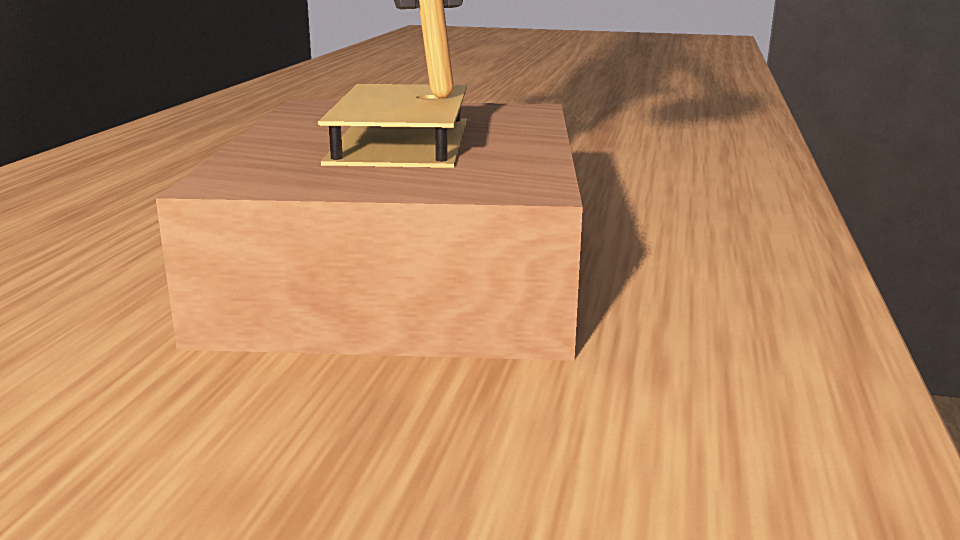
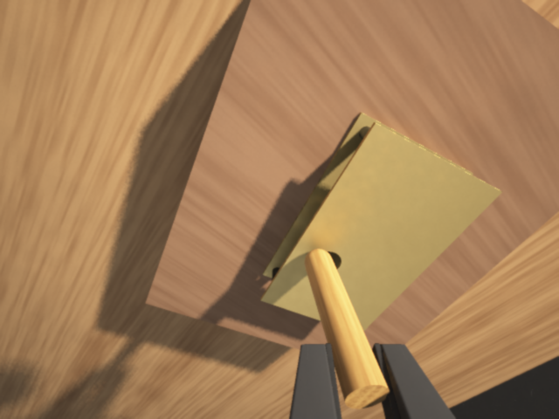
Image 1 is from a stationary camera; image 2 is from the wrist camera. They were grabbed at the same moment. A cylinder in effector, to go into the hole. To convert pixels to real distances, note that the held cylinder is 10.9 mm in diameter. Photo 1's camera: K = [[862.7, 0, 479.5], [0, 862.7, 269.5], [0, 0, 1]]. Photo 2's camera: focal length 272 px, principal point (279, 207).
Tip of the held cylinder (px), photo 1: (443, 97)
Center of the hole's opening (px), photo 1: (428, 97)
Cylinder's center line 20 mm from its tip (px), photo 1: (437, 53)
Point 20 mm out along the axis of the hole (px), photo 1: (428, 52)
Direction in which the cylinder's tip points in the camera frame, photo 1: [0.11, 0.91, 0.41]
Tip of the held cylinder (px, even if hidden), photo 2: (315, 254)
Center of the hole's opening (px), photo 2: (327, 262)
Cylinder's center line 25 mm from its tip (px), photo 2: (333, 303)
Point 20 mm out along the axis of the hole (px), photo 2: (336, 300)
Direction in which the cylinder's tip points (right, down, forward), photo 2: [-0.12, -0.50, 0.86]
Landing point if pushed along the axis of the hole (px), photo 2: (315, 253)
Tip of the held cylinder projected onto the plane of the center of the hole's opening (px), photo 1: (443, 98)
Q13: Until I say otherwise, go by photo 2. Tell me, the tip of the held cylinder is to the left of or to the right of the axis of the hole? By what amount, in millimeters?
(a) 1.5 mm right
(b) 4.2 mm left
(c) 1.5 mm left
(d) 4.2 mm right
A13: b
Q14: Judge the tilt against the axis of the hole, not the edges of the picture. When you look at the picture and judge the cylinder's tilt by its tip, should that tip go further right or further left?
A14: The tip should go further right.
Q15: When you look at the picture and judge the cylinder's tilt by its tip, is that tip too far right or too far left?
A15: The tip is too far left.
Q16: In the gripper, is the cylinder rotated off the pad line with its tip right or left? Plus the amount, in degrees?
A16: 7° left
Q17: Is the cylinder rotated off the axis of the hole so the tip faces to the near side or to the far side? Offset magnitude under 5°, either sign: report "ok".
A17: ok
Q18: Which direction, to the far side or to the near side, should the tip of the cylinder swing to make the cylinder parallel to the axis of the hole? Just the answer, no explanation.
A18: Far side
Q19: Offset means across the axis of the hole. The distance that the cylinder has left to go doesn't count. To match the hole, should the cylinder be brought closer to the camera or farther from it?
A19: Farther
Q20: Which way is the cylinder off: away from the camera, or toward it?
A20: toward
